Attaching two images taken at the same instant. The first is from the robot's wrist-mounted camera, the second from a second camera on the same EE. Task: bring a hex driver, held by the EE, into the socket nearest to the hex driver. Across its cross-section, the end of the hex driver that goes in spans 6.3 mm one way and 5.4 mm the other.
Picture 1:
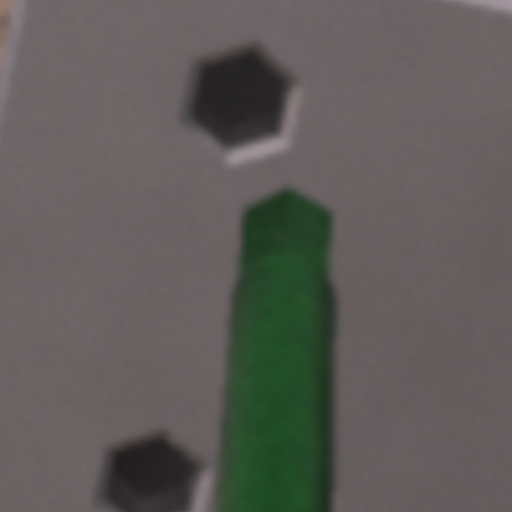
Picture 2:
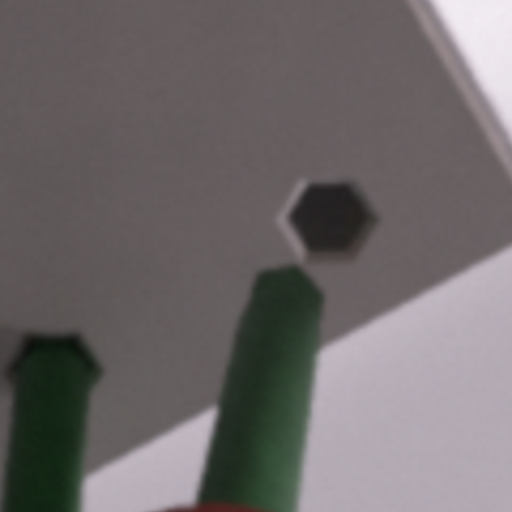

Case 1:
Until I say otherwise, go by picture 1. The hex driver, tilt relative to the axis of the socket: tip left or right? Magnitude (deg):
2 degrees right

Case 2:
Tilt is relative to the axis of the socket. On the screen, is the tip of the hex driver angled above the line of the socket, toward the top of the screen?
Yes

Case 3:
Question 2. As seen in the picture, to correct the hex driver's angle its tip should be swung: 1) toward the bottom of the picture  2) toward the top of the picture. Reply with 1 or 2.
1

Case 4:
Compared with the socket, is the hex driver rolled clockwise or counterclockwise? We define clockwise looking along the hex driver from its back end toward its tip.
counterclockwise

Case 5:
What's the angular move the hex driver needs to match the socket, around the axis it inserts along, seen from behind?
12 degrees clockwise

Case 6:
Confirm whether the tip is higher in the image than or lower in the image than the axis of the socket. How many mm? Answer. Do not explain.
3.4 mm lower

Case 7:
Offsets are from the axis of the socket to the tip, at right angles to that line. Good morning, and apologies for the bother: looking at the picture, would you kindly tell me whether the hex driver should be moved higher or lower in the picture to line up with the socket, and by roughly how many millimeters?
Higher, by 3.4 mm

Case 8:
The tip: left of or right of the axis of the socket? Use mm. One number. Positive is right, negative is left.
2.6

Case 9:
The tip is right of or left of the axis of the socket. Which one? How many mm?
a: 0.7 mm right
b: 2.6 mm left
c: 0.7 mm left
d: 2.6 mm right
d
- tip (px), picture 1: (287, 230)
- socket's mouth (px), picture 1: (241, 104)
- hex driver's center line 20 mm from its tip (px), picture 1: (280, 380)
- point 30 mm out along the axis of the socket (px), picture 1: (245, 227)
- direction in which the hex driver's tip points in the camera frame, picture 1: [-0.02, -0.50, 0.87]
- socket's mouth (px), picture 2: (328, 220)
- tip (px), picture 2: (285, 299)
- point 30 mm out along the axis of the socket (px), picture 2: (347, 367)
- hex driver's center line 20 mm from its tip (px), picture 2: (271, 370)
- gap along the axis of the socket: 18.6 mm
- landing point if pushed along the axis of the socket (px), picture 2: (277, 213)
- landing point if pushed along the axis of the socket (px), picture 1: (281, 154)

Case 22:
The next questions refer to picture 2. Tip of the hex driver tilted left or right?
Right

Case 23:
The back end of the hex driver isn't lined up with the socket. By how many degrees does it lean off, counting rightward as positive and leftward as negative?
-4°

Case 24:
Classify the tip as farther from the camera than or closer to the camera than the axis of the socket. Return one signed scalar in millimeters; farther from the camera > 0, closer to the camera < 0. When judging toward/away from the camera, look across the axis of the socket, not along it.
-1.1

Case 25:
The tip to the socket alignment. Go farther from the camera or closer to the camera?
farther
